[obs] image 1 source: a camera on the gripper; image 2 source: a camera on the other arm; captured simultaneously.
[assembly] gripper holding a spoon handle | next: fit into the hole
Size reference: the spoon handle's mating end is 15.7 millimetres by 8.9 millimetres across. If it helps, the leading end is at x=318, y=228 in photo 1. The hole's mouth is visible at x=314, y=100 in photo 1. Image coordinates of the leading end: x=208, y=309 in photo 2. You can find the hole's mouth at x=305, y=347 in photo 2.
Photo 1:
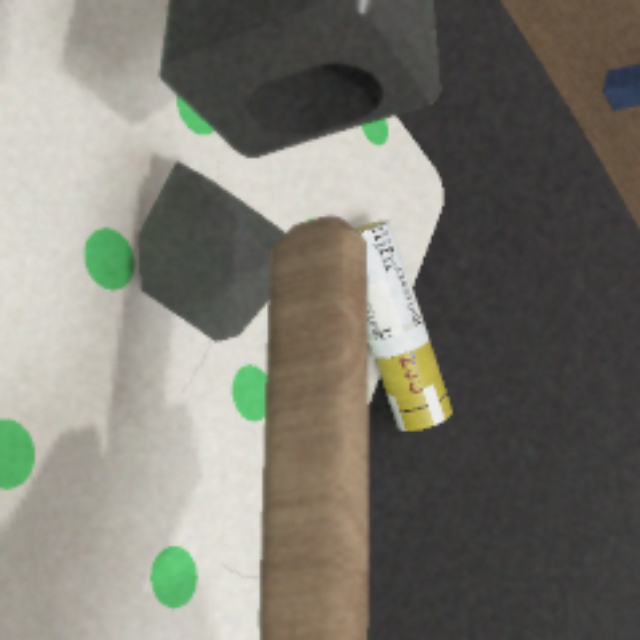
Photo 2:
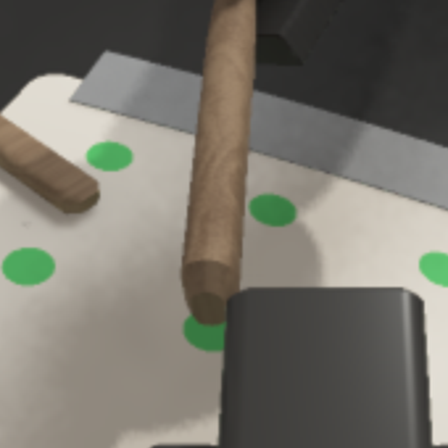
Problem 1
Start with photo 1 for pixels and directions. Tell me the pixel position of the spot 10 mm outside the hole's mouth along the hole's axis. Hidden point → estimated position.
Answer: x=313, y=152
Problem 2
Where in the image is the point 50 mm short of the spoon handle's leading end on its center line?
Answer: x=314, y=533
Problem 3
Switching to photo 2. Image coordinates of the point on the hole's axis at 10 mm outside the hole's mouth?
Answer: x=306, y=291
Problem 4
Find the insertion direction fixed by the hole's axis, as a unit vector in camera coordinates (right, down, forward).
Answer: [0.00, 0.86, -0.50]
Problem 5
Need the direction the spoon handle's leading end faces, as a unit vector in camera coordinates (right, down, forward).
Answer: [0.00, 0.86, -0.50]
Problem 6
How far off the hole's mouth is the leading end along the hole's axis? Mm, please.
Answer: 12 mm
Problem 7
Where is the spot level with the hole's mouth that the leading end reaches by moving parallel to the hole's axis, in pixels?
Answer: x=203, y=374
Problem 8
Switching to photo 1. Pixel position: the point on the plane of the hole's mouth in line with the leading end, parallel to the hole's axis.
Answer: x=319, y=168
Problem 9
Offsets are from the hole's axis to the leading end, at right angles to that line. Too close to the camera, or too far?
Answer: Too far.
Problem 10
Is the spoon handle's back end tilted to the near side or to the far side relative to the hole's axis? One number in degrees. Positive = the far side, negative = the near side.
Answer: 0.0
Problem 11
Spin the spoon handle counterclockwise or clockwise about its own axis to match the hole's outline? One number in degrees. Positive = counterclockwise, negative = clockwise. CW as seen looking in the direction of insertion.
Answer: 0.0
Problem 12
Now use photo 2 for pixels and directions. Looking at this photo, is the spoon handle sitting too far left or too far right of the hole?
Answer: It's sitting too far left.
